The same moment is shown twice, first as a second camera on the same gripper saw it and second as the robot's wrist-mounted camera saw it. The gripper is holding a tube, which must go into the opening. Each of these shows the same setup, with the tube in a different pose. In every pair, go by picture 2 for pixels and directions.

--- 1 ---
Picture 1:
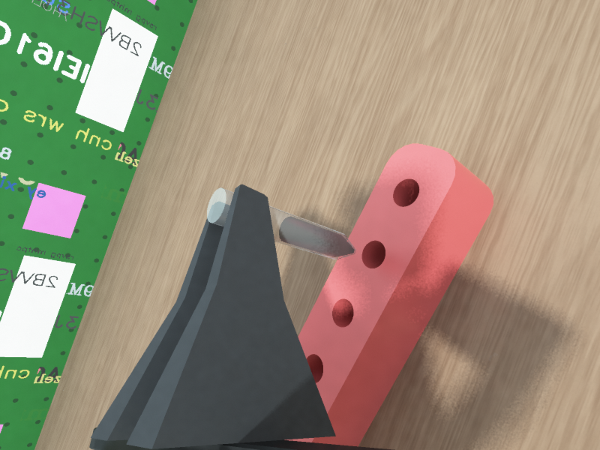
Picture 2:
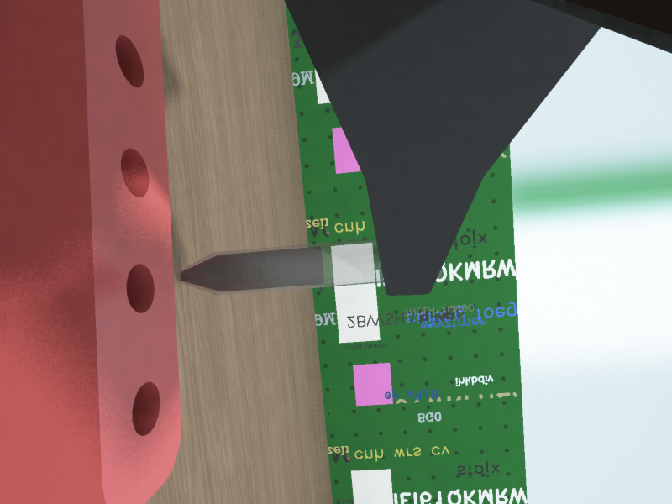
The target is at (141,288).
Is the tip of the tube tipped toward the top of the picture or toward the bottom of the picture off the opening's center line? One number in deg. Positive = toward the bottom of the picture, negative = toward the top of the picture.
0.0
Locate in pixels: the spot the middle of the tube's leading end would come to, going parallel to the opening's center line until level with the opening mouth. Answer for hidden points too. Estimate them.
(149,279)
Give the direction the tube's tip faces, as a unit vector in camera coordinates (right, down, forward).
[-0.99, 0.08, 0.06]

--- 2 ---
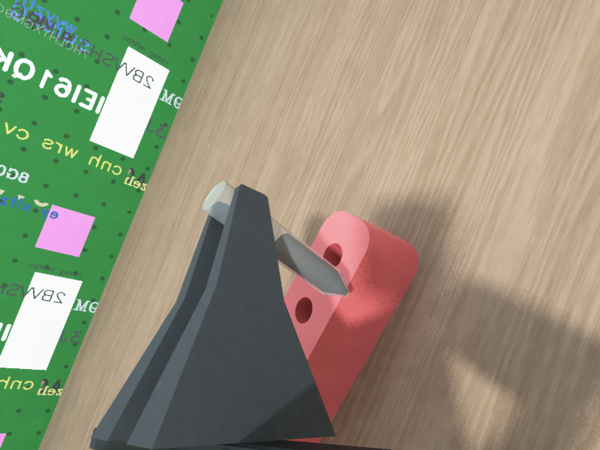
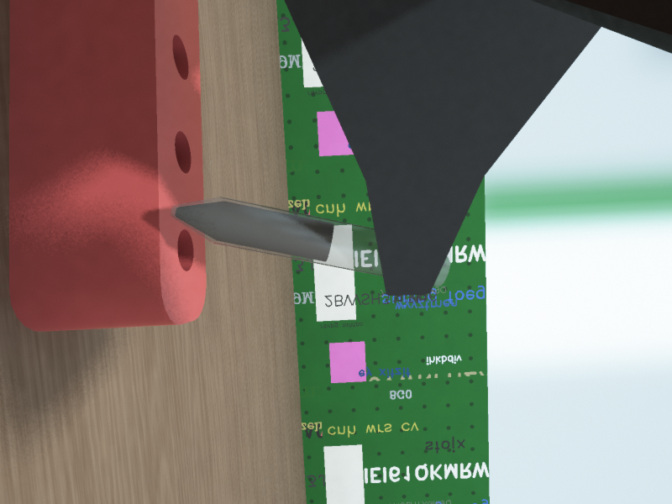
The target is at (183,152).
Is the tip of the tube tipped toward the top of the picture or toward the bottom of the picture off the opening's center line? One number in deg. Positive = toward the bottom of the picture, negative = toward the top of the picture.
-15.0
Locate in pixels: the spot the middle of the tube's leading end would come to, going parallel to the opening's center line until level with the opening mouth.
(144,212)
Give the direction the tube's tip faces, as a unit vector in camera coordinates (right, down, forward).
[-0.97, -0.19, -0.12]

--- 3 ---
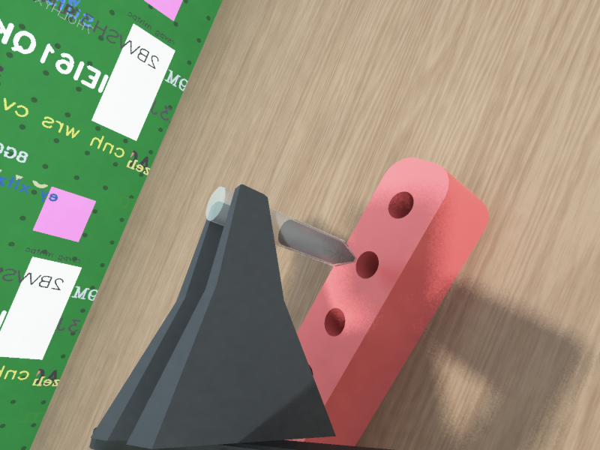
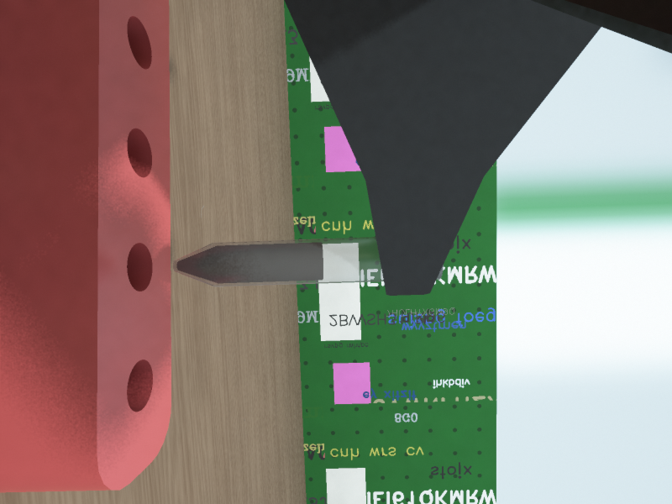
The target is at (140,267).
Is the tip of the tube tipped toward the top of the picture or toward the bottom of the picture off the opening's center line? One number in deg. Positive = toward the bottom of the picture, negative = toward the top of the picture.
0.0
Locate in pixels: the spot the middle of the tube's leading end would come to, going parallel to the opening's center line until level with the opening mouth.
(140,267)
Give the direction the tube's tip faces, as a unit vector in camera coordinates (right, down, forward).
[-1.00, 0.03, 0.02]

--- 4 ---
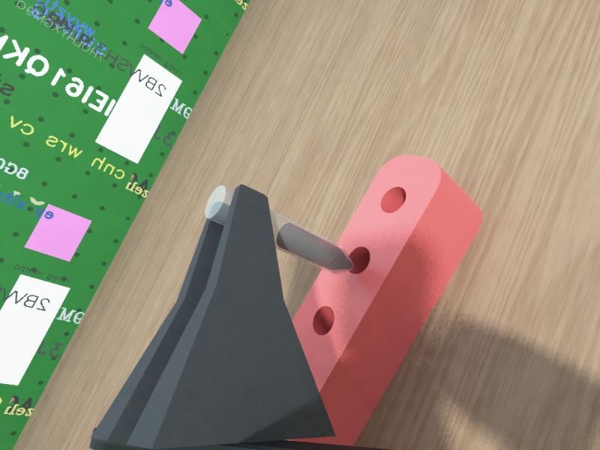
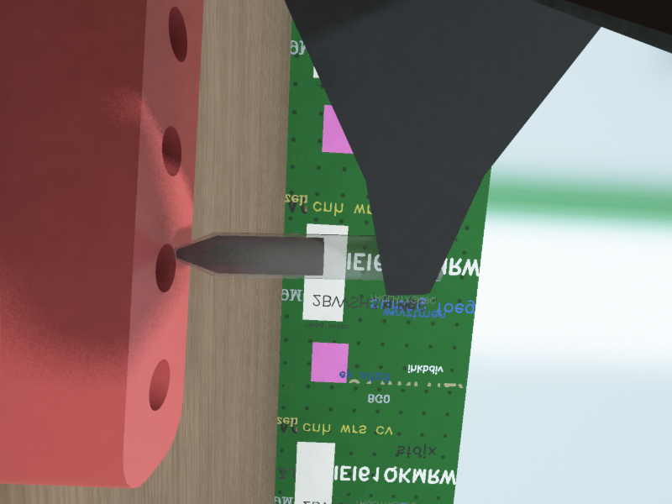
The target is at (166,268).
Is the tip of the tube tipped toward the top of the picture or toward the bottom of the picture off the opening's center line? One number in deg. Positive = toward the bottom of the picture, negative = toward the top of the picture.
1.7
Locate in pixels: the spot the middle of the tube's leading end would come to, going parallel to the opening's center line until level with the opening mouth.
(166,252)
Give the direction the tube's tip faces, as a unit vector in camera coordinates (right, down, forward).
[-1.00, -0.02, 0.01]
